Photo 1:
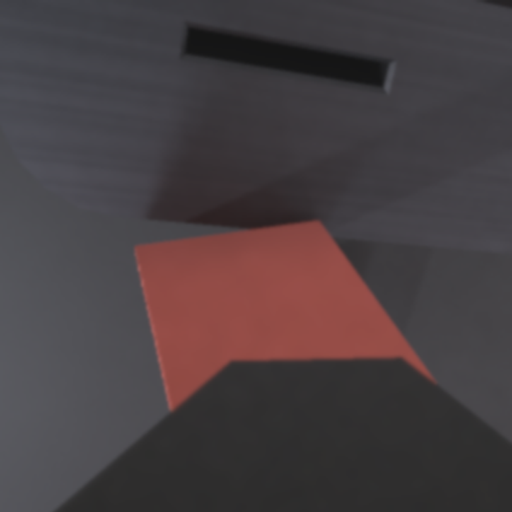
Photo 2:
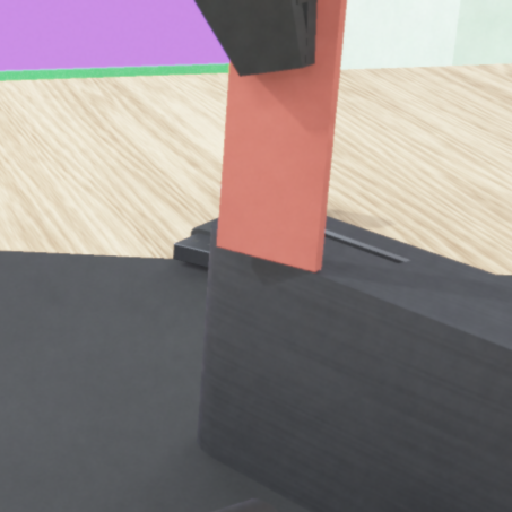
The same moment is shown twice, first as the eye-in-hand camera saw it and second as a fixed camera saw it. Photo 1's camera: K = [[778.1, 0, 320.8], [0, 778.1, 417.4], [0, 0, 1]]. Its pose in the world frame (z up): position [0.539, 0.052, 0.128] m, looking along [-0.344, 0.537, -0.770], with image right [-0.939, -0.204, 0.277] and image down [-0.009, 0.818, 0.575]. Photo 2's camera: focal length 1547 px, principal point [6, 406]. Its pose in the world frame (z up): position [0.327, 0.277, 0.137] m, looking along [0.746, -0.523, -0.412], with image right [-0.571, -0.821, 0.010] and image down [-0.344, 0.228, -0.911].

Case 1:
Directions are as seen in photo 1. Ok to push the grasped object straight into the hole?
Not yet. Turn the grasped object 14° clockwise, as seen from its tail end. Move the grasped object 7.8 mm right and 18.5 mm up in the image. Then slide it straight in.
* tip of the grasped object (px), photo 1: [229, 240]
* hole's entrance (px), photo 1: [292, 60]
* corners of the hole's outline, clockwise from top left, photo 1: [188, 27], [391, 64], [385, 89], [185, 55]
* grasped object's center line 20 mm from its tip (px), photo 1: [269, 326]
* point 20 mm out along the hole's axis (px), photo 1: [353, 114]
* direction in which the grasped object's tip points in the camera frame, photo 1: [-0.28, -0.57, 0.77]
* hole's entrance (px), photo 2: [358, 245]
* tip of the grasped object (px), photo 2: [267, 258]
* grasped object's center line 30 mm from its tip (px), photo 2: [281, 93]
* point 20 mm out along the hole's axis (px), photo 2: [370, 140]
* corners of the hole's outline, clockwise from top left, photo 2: [312, 231], [322, 229], [407, 260], [397, 262]
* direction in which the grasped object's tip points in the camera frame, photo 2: [-0.01, 0.91, 0.41]
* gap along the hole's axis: 0.1 mm
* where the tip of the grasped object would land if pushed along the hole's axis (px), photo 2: [267, 258]
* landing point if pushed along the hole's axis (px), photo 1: [229, 240]
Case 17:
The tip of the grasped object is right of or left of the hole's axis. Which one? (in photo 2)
left
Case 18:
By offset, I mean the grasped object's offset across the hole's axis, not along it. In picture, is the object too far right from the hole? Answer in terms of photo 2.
No
